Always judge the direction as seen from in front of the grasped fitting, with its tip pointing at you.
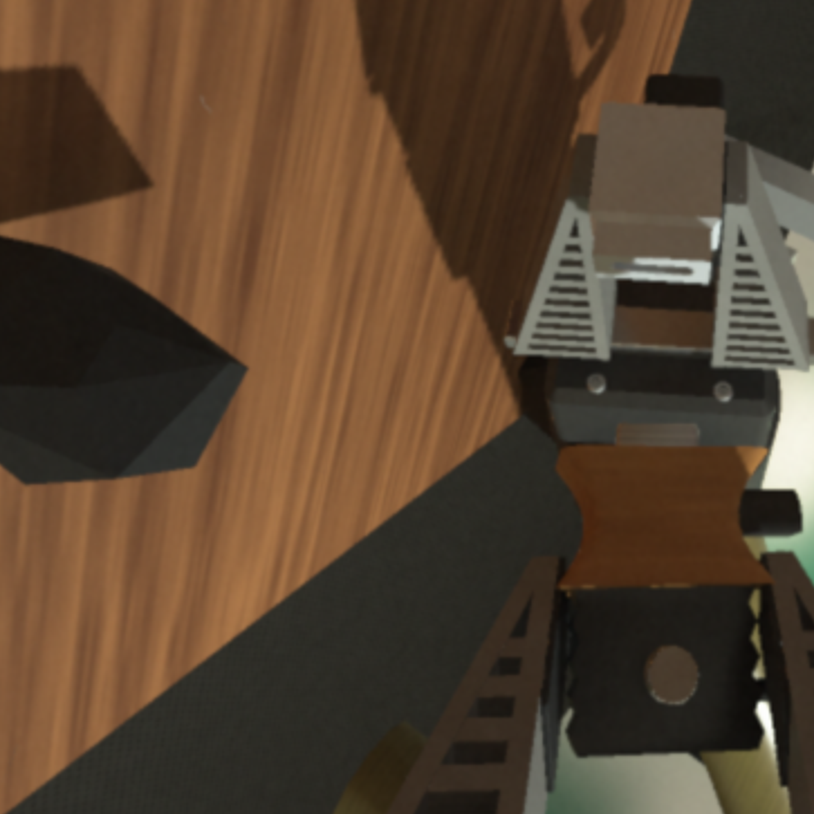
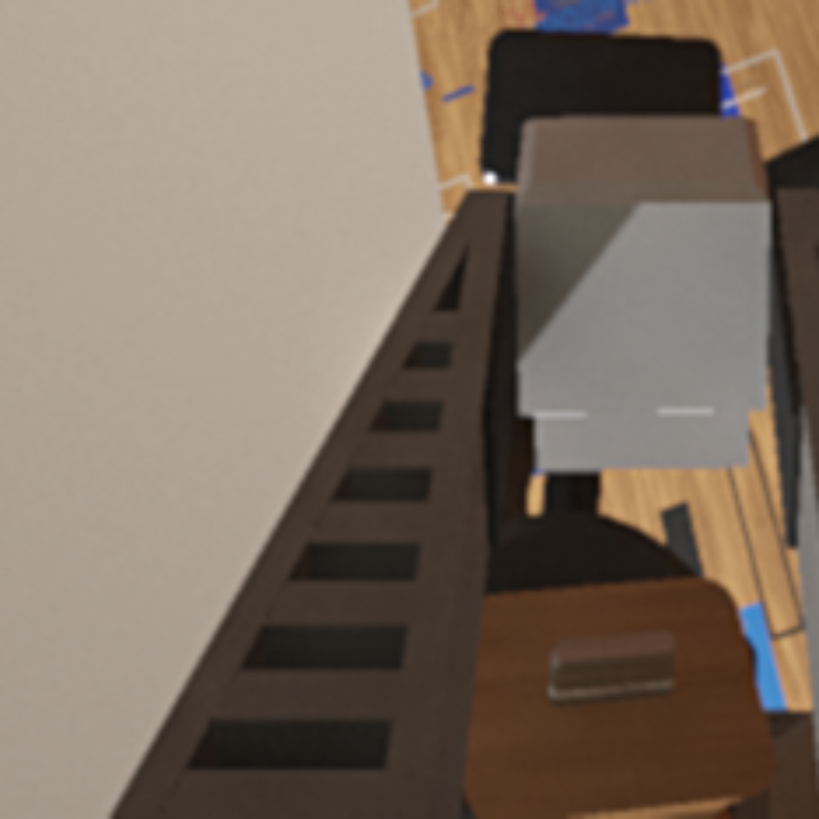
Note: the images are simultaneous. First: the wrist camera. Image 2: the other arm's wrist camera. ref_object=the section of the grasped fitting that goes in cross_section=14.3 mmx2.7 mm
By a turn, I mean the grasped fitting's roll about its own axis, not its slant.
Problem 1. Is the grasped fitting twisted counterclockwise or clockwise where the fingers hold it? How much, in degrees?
counterclockwise, 9°

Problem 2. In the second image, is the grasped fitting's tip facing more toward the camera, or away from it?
toward
